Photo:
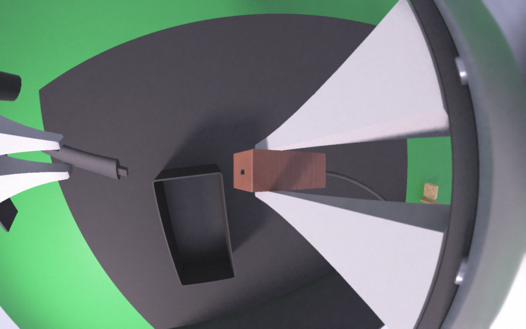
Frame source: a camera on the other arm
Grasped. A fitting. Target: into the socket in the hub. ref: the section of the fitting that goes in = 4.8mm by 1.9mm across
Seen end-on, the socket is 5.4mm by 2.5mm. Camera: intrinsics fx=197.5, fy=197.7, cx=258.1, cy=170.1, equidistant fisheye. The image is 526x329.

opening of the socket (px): [242, 171]
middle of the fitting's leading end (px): [127, 172]
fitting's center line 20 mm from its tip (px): [92, 162]
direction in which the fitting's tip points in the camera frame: [0.91, 0.22, 0.36]

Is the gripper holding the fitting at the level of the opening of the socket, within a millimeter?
no
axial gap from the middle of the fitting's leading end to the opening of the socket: 58 mm
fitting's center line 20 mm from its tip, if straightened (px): [89, 172]
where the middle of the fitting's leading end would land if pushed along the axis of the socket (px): [244, 172]

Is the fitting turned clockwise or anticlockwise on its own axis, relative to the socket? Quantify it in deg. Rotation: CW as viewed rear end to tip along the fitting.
Can't tell exactly from this view: somewhere between 4.0 deg anticlockwise and 49.0 deg anticlockwise. A closer look or another angle would help.

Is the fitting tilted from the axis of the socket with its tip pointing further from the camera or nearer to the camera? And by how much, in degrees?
4.4 deg nearer

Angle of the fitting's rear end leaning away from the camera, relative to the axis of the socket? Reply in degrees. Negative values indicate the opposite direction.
+4.4

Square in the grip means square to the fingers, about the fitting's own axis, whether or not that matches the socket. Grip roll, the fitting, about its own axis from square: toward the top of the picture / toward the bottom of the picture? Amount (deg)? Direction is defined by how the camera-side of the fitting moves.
Hard to tell from this view: somewhere between 5.0 deg up and 39.0 deg down. I'd look again from closer, or from another side.
